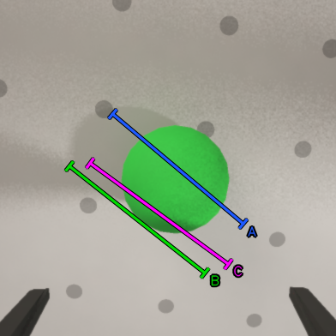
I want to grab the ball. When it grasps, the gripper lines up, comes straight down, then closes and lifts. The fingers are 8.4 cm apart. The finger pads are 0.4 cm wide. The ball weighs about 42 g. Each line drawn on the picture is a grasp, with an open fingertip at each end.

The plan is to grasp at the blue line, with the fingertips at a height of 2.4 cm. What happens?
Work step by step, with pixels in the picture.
Open fingertips: (112, 114) and (243, 223)
Way in: clear.
The fingers overlap it by 2.7 cm from their tips.
Width at the pads: 5.0 cm
Once gripped, the pads press on it head-on.
Weight: about 42 g
Center of mass: (175, 178), 0.4 cm horizontally from the middle of where it's gripped
The pads can hold that.
Answer: It's held firmly, and lifts cleanly.
